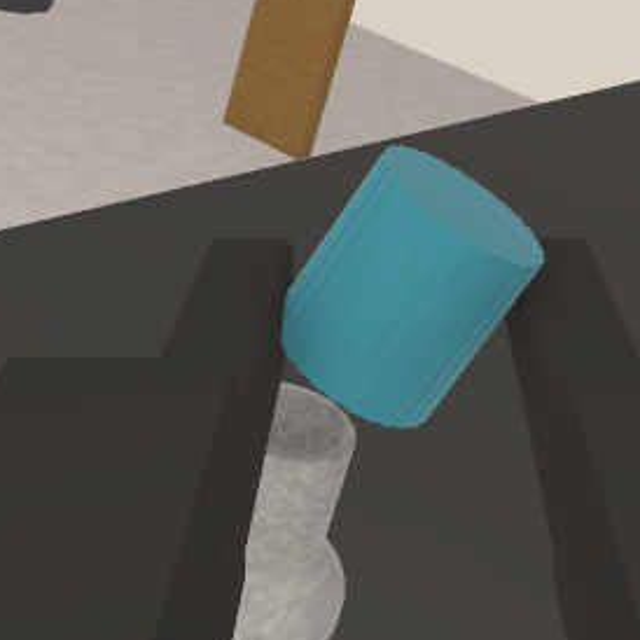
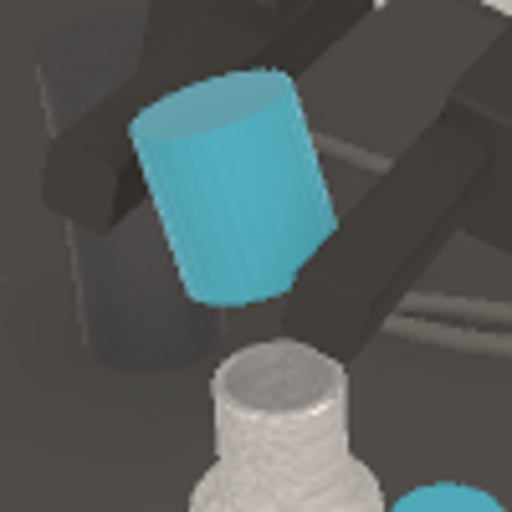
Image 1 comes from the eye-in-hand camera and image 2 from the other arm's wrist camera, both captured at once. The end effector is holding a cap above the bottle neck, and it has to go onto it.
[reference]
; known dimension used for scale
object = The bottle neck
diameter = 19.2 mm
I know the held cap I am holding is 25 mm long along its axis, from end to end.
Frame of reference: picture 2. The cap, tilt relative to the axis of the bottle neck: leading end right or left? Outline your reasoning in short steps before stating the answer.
Leading end at (264, 264)
20 mm back along its center line: (222, 139)
If it were straight, that would be at (257, 143)
The difference has a component of 34.5 px left
At about 7.23 px/mm, that's 34.5 / 7.23 = 4.8 mm
Its tail end leans asin(4.8 / 20) = 14° that way, so its leading end points right
Answer: right
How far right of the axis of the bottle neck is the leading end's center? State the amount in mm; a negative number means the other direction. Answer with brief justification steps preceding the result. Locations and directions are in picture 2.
Leading end at (264, 264), bottle neck at (278, 378)
Gap along the axis ≈ 14.3 mm
Pushed straight on, it lands at (269, 345)
Its miss has a component of 7.2 px left
Scale that way ≈ 6.83 px/mm
Offset = 7.2 / 6.83 = 1.1 mm
Answer: -1.1
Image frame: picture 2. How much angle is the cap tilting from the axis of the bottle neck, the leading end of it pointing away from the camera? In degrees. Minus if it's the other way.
-10
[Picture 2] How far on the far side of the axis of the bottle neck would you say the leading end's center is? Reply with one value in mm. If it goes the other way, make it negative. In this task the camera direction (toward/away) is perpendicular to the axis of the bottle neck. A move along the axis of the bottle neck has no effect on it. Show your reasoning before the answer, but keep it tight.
Picture 2: leading end at (264, 264), bottle neck at (278, 378)
Picture 1: leading end at (352, 360), bottle neck at (289, 418)
Let g be the gap along the axis, d the offset away from picture 2's camera, and s the offset to the right in picture 2
s ≈ -1.1 mm
In picture 2 it looks 16.4 mm out along the axis: 0.8 g + 0.6 d = 16.4
In picture 1 it looks 9.0 mm out along the axis: 0.86 g - 0.43 d - 0.29 s = 9.0
Solving: g = 14.3 mm, d = 8.3 mm
Answer: +8.3
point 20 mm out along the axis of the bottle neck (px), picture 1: (328, 288)
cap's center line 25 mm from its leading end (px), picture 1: (462, 207)
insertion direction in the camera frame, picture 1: [-0.28, 0.93, 0.25]
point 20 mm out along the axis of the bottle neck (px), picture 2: (272, 262)
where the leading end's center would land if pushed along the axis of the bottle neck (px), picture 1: (322, 456)
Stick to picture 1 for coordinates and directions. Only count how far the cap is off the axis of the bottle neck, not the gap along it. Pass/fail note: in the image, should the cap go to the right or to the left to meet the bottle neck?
To the left
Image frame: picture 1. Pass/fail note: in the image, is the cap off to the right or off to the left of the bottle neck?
Off to the right
